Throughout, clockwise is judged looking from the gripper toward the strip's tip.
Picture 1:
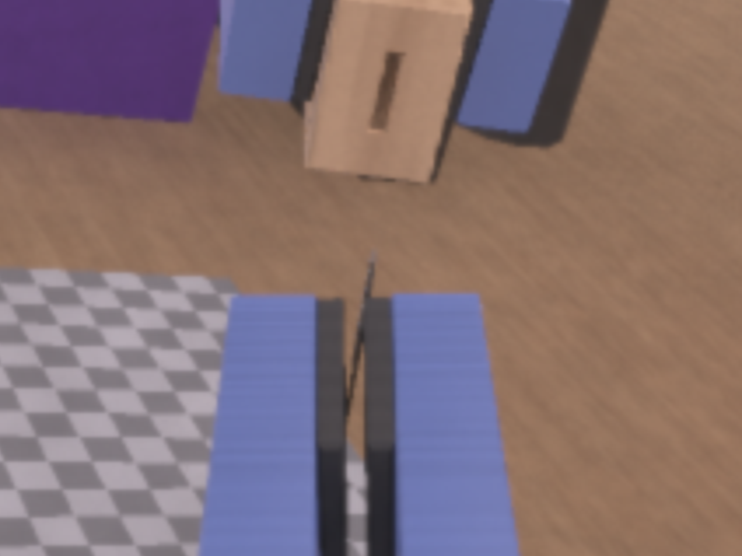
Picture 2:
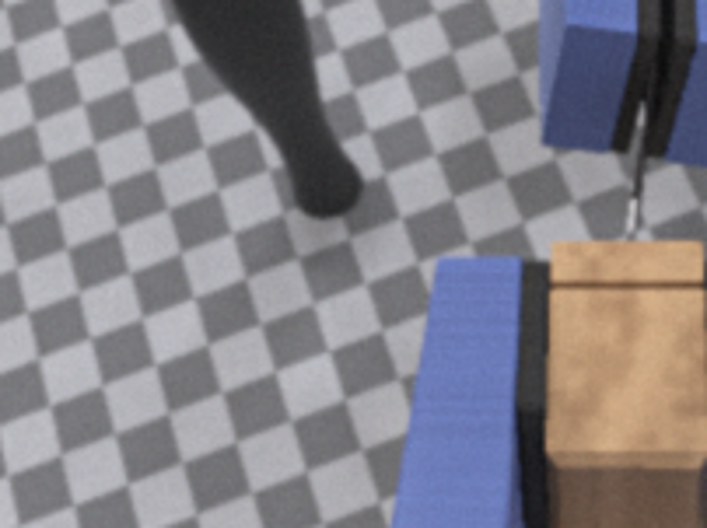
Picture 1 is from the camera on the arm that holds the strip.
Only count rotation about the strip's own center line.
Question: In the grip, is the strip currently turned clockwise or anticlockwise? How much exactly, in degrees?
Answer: Clockwise, 11°

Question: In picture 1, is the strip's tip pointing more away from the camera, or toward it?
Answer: Away

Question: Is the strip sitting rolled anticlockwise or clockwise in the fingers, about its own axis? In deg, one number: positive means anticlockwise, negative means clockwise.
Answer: -11
